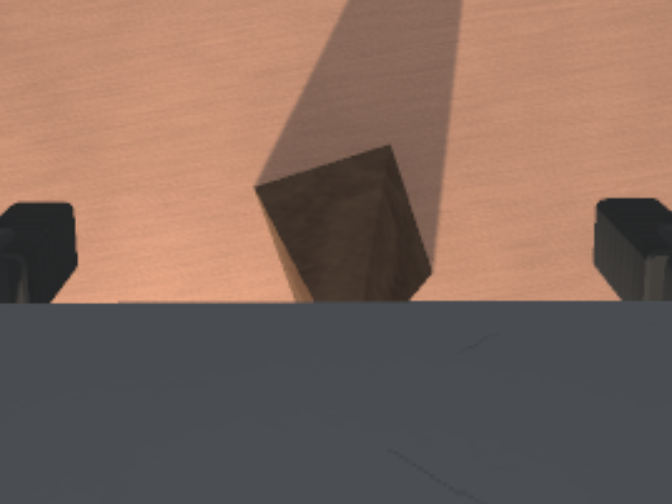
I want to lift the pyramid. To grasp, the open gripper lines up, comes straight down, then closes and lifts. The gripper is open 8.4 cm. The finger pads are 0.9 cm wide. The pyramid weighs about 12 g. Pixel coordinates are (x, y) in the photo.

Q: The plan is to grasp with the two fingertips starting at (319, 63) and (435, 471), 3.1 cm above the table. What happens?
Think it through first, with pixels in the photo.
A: Way in: clear.
The fingers overlap it by 1.7 cm from their tips.
Width at the pads: 1.4 cm
Once gripped, the pads press on it about 15° from head-on.
Weight: about 12 g
Center of mass: (345, 256), 0.5 cm horizontally from the middle of where it's gripped
The pads can hold that.
Answer: It's held firmly, and lifts cleanly.
